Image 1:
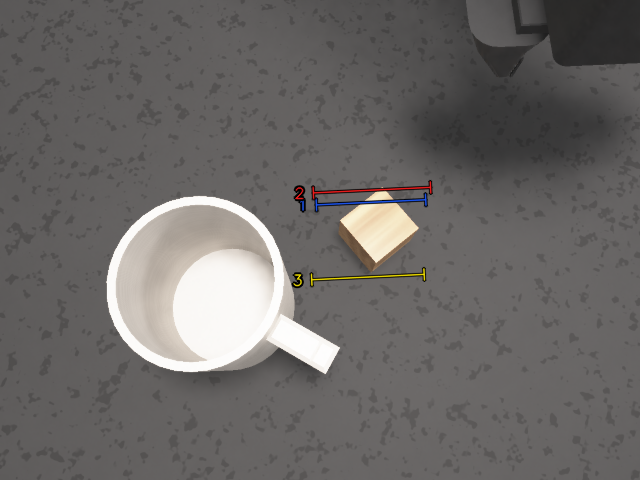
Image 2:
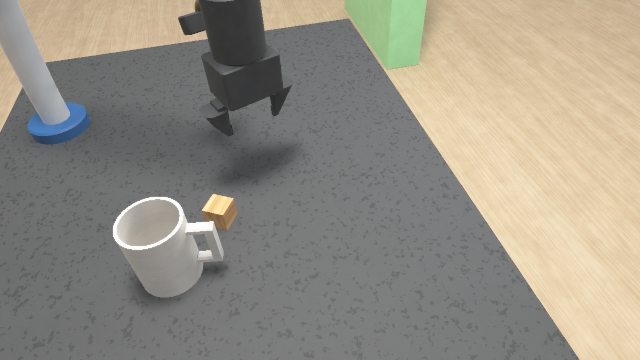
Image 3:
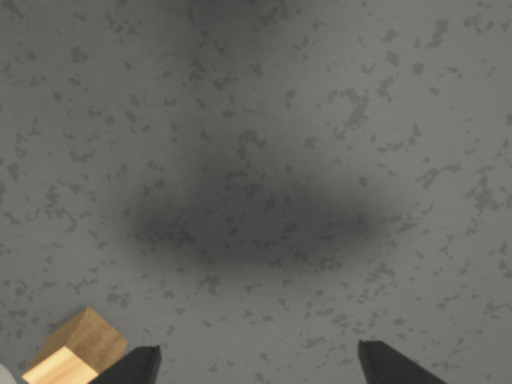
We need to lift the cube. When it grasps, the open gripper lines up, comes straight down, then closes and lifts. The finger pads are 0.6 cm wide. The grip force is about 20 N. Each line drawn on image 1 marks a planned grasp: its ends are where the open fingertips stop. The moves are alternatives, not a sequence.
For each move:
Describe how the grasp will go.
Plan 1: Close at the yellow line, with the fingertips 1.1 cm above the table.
A finger hits the mug on the way in.
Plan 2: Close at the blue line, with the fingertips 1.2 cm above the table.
A finger catches its edge, and pushes it aside.
